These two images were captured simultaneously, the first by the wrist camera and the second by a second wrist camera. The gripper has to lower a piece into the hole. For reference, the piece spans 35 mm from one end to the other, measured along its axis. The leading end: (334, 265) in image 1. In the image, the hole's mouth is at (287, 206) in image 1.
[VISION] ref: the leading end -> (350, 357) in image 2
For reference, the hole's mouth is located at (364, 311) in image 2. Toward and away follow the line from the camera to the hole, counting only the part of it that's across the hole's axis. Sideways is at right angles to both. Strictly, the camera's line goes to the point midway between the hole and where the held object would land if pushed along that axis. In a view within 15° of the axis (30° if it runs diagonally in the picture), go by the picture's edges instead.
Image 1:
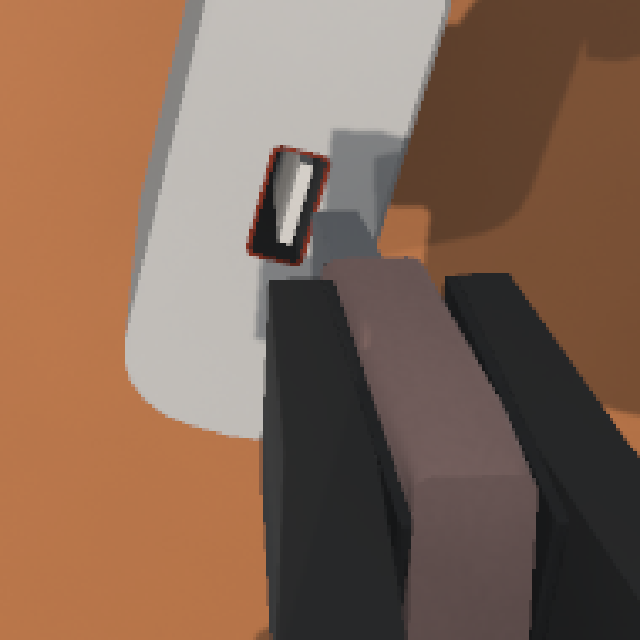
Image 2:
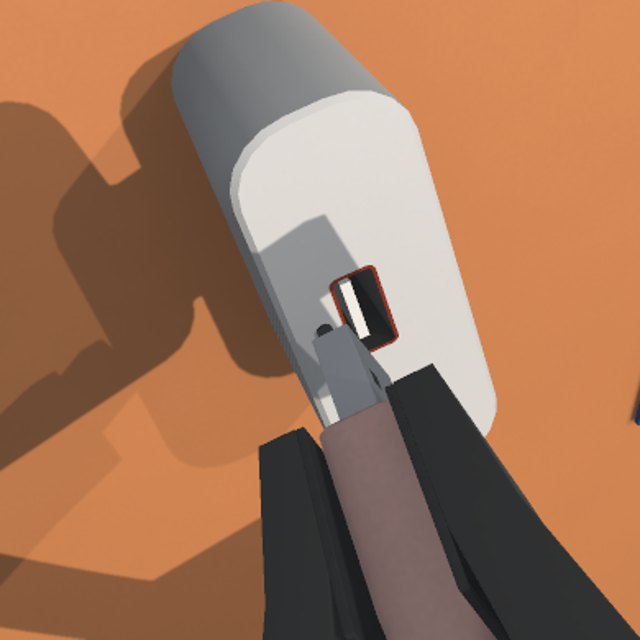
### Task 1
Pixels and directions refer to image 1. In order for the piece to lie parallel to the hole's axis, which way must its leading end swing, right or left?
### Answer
right

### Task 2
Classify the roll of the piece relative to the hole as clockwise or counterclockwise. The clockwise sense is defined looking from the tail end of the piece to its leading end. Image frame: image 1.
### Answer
counterclockwise

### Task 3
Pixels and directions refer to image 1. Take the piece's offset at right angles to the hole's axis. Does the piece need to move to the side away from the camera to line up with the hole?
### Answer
No

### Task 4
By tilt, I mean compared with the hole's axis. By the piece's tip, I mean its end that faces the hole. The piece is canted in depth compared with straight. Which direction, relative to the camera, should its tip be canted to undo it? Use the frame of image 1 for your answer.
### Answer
Toward the camera

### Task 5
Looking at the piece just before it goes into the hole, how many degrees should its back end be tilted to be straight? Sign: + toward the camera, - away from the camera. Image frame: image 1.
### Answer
-2°

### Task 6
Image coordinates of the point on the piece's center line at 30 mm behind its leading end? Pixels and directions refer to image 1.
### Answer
(442, 515)

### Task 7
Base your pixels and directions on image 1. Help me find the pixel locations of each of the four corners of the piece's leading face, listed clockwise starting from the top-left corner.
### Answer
(311, 210), (358, 208), (356, 319), (310, 320)

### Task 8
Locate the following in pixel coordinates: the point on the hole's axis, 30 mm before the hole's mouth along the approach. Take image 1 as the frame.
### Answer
(312, 435)

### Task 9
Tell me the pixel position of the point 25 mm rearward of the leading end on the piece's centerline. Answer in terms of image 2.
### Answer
(438, 581)

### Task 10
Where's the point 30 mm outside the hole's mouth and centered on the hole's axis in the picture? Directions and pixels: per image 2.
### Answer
(505, 530)

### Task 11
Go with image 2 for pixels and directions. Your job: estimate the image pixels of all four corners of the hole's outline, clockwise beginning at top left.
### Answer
(331, 284), (371, 266), (396, 338), (358, 355)

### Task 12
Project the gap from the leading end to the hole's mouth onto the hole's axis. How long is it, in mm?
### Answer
6.3 mm

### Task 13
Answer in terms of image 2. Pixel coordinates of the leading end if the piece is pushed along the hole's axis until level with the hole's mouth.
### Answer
(329, 320)

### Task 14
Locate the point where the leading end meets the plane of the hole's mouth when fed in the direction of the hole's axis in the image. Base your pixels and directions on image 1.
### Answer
(328, 226)

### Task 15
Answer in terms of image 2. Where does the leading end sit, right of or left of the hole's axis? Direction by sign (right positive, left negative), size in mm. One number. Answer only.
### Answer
-4.2
